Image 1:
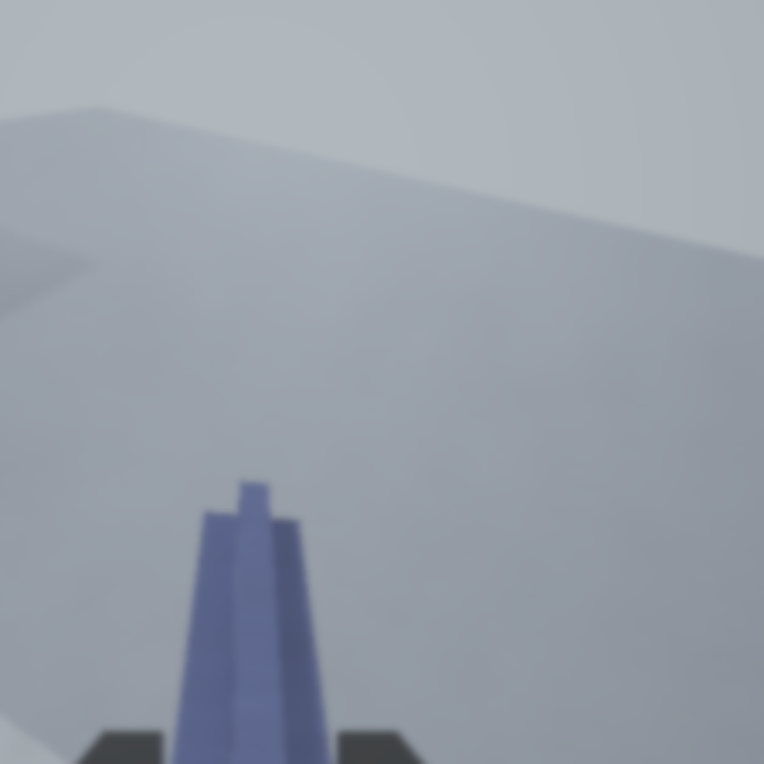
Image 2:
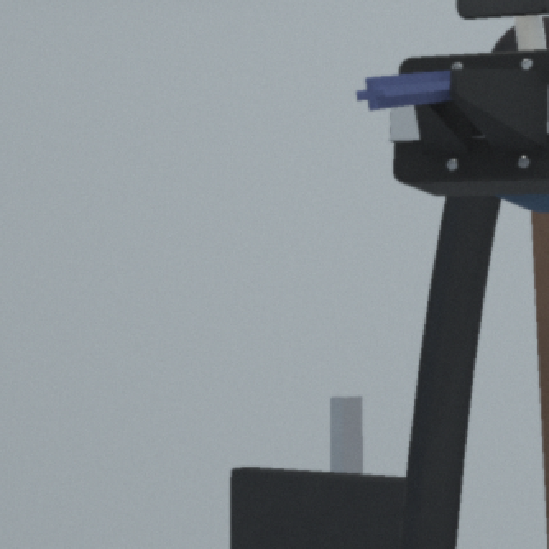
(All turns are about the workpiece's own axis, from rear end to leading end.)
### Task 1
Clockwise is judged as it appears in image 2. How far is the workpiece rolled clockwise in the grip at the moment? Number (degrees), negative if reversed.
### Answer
-5

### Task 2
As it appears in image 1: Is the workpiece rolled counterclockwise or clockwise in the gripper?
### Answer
clockwise

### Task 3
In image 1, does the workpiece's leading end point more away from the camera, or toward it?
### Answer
away
